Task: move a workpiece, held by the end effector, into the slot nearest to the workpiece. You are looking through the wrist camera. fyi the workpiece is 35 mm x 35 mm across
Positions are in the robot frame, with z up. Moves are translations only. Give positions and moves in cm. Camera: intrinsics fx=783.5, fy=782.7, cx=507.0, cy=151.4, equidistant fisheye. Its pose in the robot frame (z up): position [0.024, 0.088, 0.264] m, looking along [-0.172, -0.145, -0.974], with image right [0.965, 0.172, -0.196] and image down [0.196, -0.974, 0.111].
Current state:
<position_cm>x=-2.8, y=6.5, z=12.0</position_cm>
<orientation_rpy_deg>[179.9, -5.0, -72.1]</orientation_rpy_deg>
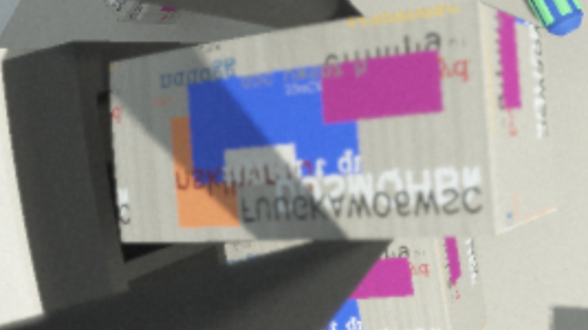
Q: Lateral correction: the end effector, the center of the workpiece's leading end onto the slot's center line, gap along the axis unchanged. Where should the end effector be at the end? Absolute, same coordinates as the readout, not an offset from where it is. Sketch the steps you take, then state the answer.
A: Now at x=-2.8, y=6.5, z=12.0
Move by x=0.1, y=-0.4, z=-0.8
x: -2.8 + 0.1 = -2.7
y: 6.5 - 0.4 = 6.1
z: 12.0 - 0.8 = 11.2
Final answer: x=-2.7, y=6.1, z=11.2
